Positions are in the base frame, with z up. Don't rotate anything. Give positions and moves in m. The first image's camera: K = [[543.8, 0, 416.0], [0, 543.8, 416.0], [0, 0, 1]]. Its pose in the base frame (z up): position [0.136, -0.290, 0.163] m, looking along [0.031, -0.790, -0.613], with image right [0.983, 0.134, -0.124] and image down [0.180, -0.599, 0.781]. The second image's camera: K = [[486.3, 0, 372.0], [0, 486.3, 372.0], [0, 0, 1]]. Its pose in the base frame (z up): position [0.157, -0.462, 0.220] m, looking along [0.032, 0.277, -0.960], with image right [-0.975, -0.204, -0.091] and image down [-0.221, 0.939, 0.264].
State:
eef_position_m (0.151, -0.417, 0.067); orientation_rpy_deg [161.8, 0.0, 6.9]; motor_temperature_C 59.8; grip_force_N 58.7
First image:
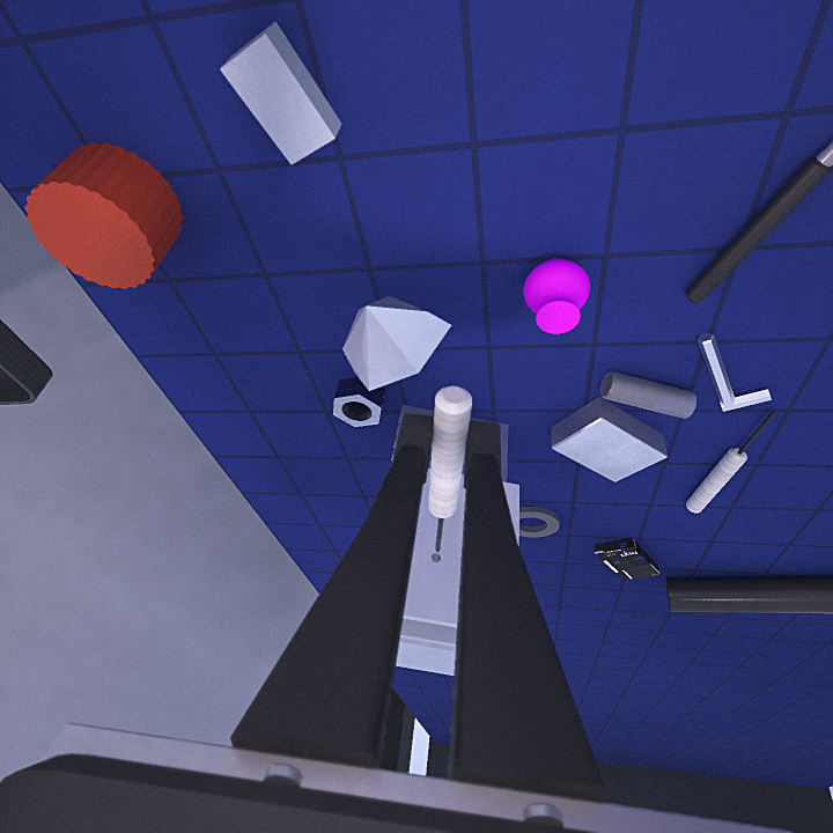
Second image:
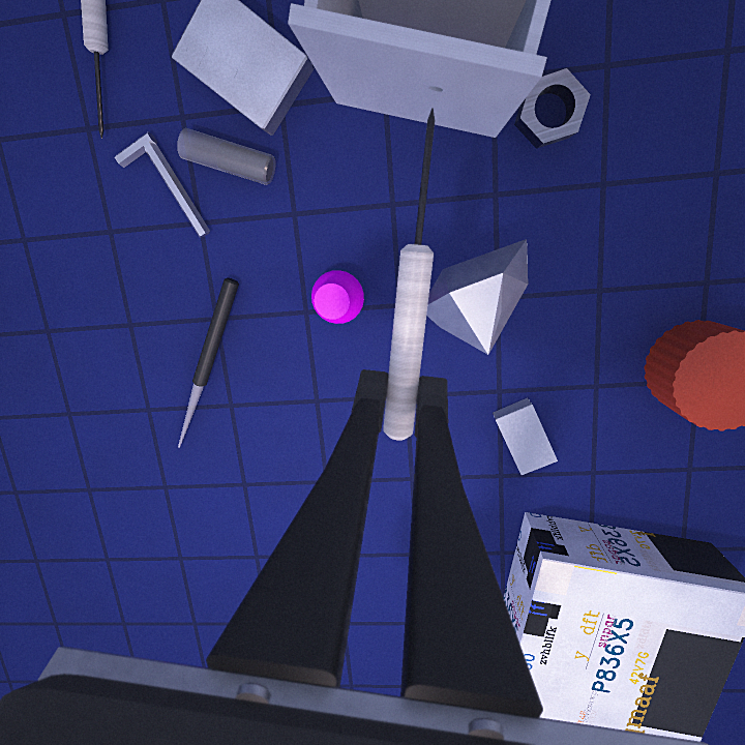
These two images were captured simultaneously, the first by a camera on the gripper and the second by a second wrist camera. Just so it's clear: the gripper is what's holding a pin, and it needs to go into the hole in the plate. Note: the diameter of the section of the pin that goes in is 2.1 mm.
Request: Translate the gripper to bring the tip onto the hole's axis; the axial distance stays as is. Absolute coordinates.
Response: (0.151, -0.417, 0.067)
